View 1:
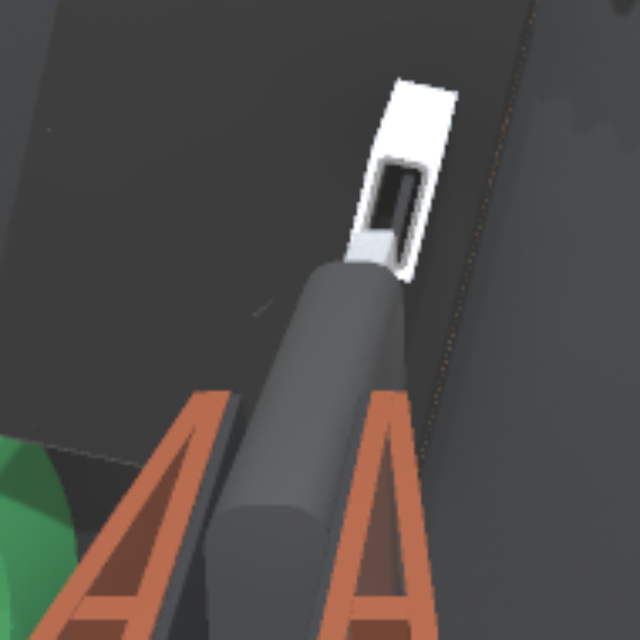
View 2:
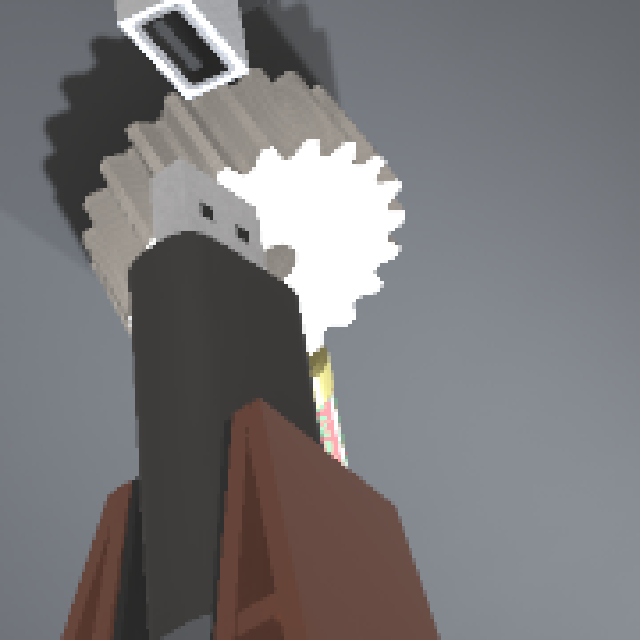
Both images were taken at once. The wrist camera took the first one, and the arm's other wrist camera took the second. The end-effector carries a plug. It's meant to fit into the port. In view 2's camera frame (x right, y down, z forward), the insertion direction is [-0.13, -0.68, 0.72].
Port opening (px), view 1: (392, 213)
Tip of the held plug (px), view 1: (376, 281)
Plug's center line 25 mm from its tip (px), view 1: (332, 418)
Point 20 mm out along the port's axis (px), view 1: (370, 287)
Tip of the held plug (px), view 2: (204, 192)
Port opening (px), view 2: (185, 48)
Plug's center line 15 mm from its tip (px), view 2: (217, 307)
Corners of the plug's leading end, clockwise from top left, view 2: (148, 178), (179, 155), (258, 206), (227, 228)
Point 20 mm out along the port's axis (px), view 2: (204, 187)
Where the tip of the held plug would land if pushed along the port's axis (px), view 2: (185, 53)
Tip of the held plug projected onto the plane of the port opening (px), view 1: (397, 208)
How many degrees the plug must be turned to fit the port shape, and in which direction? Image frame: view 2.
14° clockwise
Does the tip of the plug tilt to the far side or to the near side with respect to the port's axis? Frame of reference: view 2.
Far side
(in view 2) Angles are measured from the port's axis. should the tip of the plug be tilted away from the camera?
no
